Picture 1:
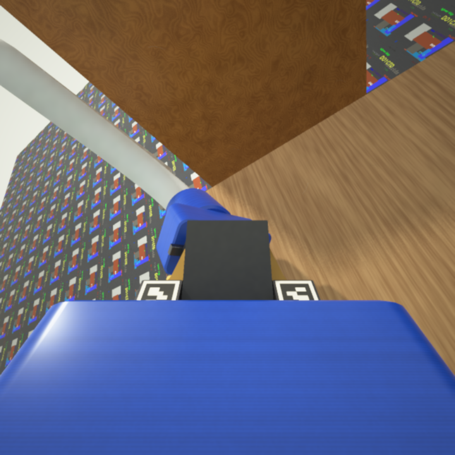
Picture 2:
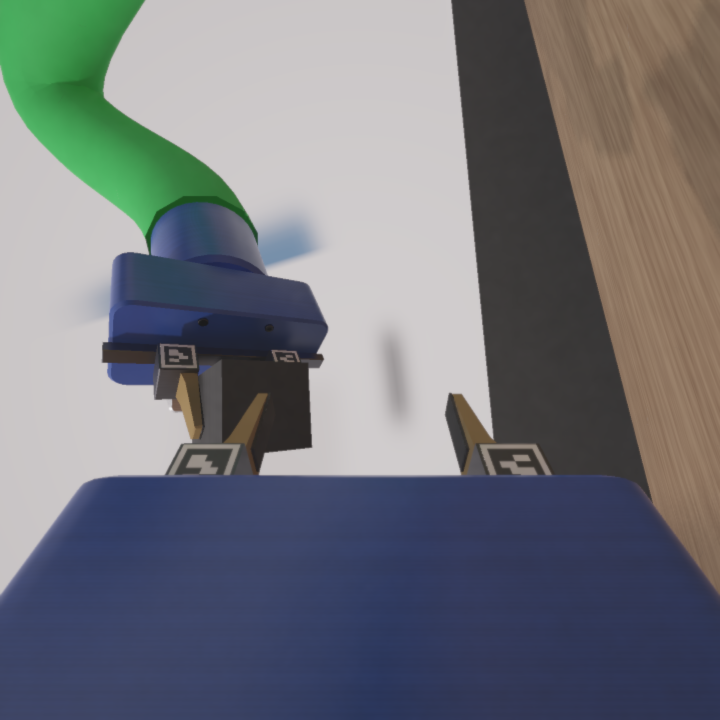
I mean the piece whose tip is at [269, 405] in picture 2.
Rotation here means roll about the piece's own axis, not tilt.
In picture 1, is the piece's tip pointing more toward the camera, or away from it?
away
